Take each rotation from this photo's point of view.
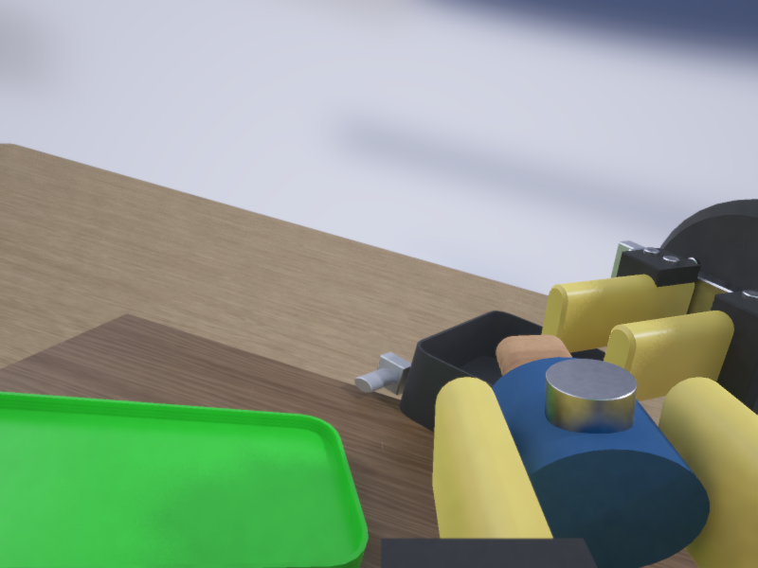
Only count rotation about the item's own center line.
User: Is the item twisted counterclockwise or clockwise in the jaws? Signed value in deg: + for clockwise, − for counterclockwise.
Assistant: -5

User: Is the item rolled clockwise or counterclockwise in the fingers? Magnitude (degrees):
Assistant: counterclockwise, 5 degrees
